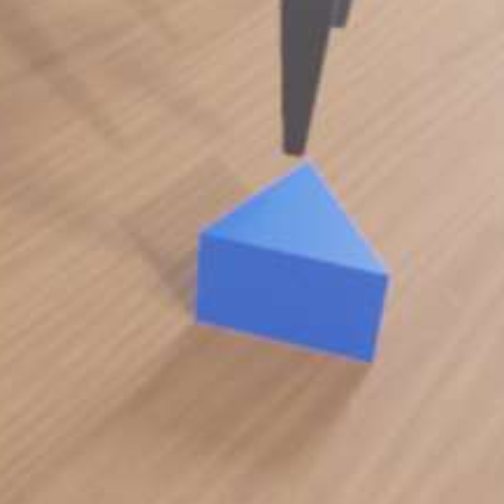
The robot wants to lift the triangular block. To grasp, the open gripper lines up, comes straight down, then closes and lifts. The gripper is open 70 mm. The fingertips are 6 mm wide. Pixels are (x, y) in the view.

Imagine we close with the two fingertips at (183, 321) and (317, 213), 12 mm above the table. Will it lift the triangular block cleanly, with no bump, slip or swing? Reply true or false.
true
